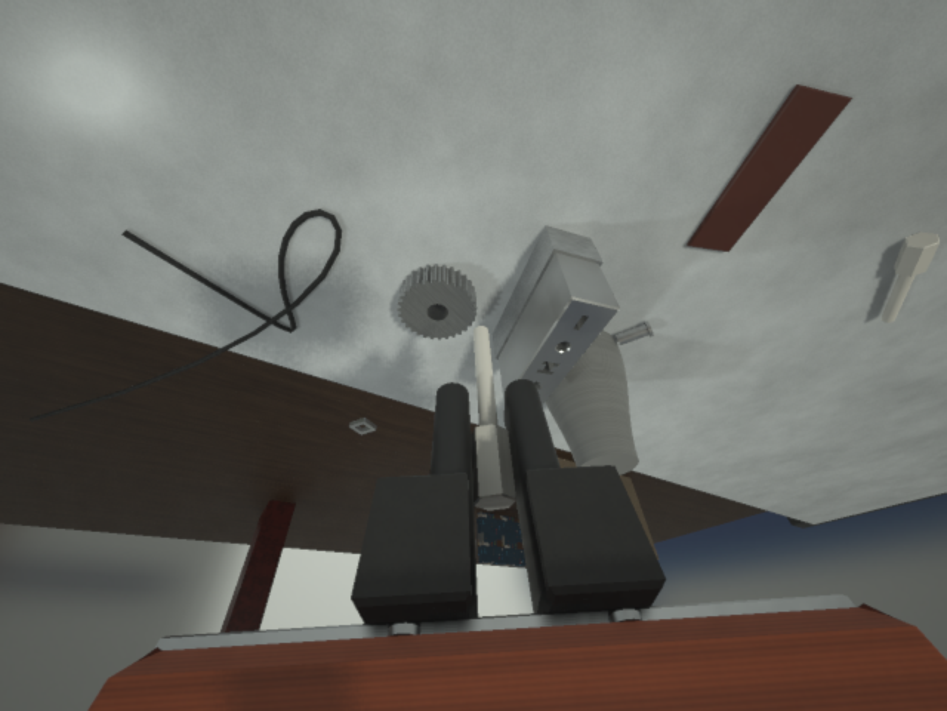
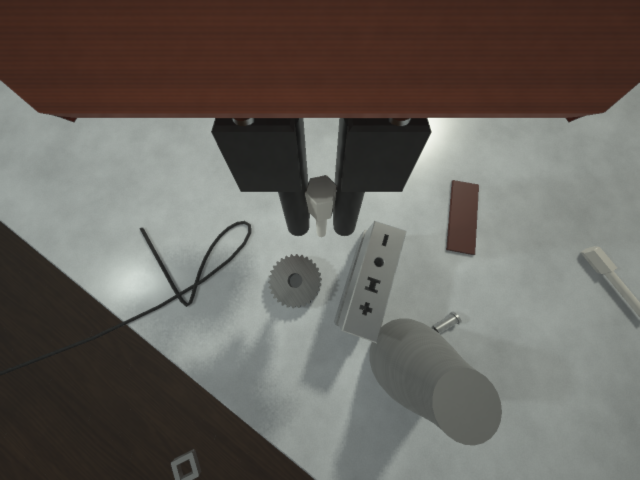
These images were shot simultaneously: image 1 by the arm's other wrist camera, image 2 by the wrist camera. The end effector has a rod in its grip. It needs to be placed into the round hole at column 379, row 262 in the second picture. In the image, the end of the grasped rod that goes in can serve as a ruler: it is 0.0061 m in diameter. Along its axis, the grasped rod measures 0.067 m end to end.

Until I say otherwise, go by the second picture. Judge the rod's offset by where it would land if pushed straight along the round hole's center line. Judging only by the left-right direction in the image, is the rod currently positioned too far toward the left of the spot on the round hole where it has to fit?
Yes
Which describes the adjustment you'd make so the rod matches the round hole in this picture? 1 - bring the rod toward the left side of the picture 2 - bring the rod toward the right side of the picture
2
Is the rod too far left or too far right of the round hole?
left
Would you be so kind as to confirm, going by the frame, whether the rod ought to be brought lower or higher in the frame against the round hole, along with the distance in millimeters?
Lower, 18 mm
